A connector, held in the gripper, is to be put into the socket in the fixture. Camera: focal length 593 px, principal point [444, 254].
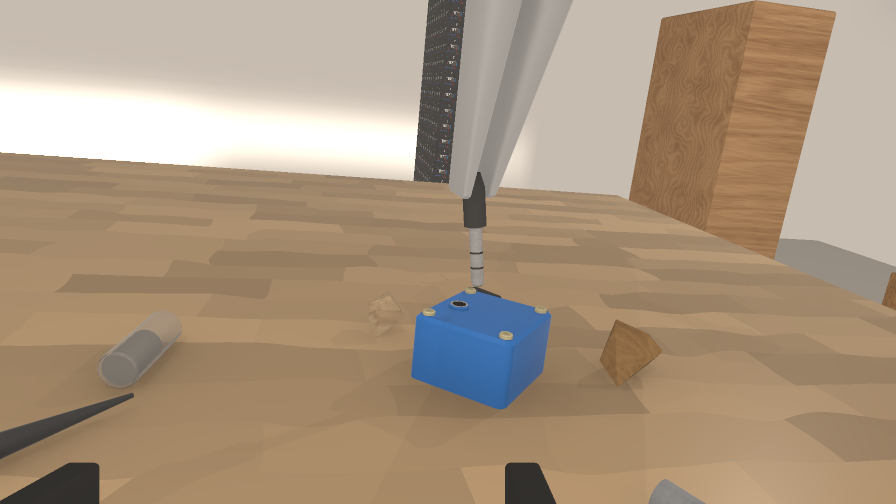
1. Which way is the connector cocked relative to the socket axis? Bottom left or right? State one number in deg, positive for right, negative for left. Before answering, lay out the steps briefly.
Bottom at [477, 285]
30 mm back along its center line: [475, 225]
If it were straight, that would be at [484, 226]
The difference has a component of 9.6 px left
At about 2.09 px/mm, that's 9.6 / 2.09 = 4.6 mm
Its top leans asin(4.6 / 30) = 9° that way, so its bottom points right
Answer: +9

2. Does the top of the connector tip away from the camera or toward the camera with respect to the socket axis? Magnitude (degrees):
Away, 1 degree
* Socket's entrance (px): [459, 303]
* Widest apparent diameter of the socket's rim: 14 px
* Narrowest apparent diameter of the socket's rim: 5 px
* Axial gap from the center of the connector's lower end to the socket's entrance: 11.1 mm
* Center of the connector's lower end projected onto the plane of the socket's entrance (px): [475, 306]
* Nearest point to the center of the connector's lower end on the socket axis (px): [461, 282]
